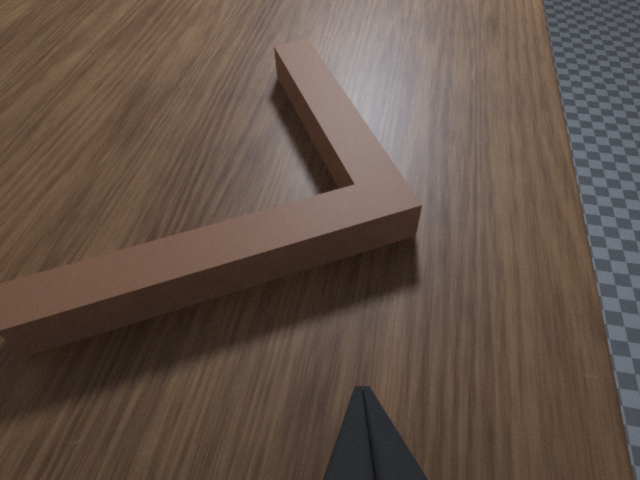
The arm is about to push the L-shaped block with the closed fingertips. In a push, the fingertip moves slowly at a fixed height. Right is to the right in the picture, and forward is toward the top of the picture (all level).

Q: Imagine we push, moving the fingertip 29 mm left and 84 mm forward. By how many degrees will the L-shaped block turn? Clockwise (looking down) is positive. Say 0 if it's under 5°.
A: 0

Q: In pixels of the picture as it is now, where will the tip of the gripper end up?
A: (286, 210)

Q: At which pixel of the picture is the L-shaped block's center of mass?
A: (276, 187)

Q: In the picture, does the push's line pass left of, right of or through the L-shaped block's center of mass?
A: Through it

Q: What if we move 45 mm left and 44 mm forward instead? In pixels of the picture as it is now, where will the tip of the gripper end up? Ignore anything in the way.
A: (242, 286)
